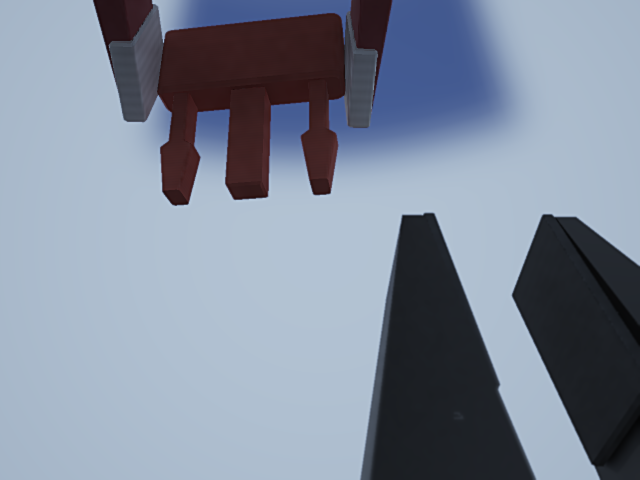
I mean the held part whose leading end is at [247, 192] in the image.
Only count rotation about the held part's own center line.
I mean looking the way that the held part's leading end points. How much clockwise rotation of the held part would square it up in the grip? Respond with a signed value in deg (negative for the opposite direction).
-9.7
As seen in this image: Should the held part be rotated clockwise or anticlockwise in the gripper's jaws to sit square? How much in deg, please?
9.7 degrees clockwise
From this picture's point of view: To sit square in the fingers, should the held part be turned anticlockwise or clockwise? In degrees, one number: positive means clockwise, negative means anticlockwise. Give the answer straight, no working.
+9.7
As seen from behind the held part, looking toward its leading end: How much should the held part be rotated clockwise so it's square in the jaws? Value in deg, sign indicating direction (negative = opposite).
-9.7
